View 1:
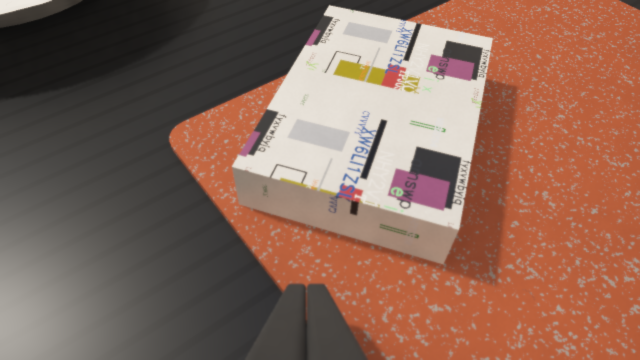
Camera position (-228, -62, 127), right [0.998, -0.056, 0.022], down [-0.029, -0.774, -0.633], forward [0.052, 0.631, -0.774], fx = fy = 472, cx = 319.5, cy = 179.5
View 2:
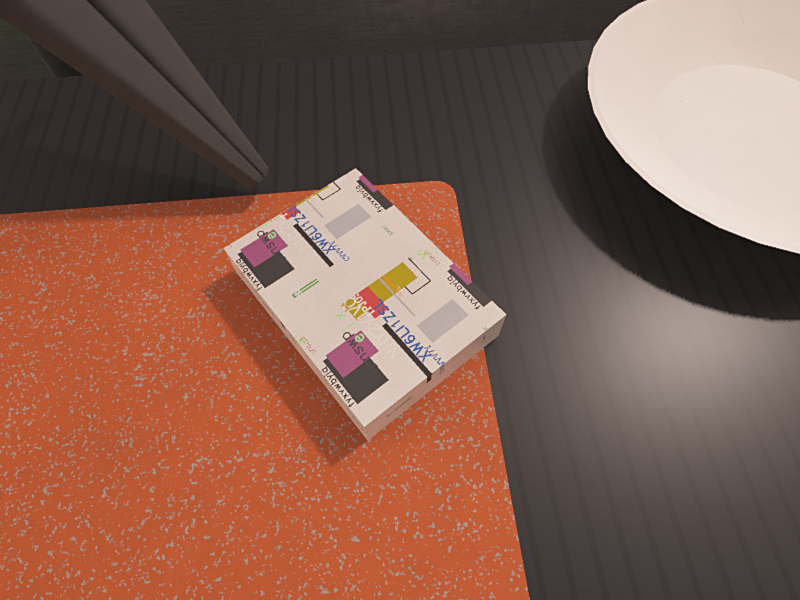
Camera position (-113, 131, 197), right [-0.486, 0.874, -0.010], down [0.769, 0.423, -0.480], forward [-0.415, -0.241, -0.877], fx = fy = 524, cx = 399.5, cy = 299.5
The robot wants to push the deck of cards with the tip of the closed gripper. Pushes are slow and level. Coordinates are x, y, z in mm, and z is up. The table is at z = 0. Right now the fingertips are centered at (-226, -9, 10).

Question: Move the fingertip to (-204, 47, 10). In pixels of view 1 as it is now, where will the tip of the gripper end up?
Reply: (363, 146)

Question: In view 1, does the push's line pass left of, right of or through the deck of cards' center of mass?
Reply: Through it

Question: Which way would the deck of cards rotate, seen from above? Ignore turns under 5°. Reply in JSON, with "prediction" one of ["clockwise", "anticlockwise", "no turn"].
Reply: {"prediction": "no turn"}
